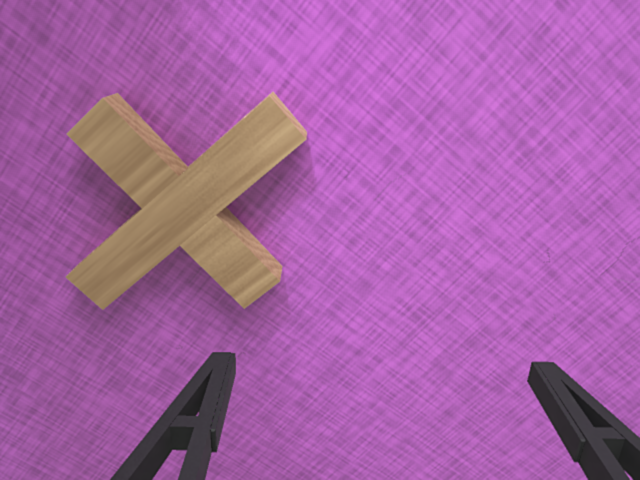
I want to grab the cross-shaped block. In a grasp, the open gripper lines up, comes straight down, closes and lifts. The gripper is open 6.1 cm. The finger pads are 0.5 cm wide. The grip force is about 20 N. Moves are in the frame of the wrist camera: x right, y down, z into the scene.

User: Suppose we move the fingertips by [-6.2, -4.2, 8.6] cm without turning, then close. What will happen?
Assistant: It's held firmly, and lifts cleanly.
